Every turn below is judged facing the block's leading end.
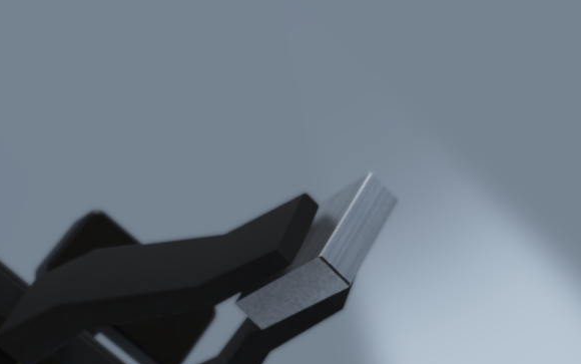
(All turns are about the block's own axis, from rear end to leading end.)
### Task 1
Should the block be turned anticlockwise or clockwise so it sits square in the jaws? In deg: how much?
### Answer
Anticlockwise, 4°
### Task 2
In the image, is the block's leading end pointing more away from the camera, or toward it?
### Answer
Toward
